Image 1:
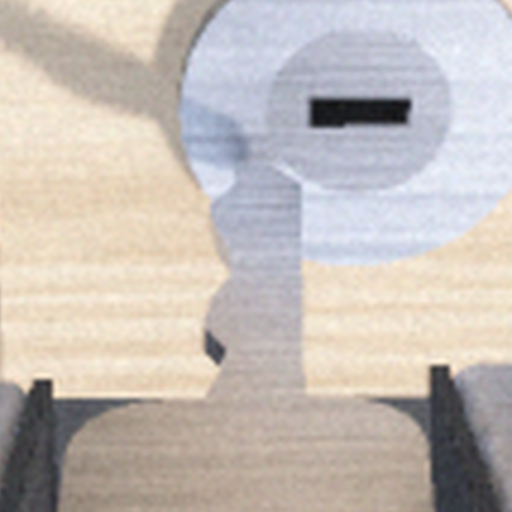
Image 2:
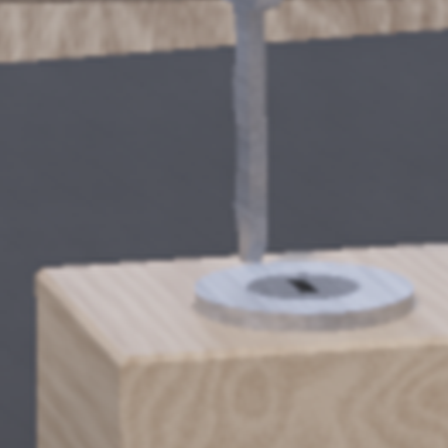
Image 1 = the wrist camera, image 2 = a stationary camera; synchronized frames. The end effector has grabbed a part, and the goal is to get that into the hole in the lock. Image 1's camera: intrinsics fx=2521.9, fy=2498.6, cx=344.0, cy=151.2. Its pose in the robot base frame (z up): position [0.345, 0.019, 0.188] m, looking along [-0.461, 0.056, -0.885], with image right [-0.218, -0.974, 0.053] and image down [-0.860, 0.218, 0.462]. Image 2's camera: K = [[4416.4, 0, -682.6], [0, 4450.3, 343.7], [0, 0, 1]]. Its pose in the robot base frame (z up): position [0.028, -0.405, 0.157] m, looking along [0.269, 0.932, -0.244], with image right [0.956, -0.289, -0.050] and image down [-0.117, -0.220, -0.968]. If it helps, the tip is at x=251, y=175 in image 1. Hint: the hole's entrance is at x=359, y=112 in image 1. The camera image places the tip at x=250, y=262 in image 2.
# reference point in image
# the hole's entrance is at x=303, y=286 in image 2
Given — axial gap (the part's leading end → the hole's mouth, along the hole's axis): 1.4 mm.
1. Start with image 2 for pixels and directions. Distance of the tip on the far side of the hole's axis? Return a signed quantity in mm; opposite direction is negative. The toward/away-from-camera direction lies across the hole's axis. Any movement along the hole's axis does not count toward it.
6.0

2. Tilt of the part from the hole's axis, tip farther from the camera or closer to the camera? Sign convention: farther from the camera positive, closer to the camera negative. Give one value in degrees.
-1

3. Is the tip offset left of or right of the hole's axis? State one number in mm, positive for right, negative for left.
-5.8
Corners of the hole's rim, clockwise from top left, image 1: x=309, y=97, x=410, y=97, x=409, y=126, x=308, y=126
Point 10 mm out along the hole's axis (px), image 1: x=368, y=181
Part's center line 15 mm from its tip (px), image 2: x=249, y=131
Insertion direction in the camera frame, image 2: [0.05, 0.97, 0.24]
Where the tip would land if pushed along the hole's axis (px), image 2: x=250, y=274
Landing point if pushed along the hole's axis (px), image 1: x=250, y=166

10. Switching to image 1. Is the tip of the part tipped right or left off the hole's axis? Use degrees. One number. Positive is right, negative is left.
2

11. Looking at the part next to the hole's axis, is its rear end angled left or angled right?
Left
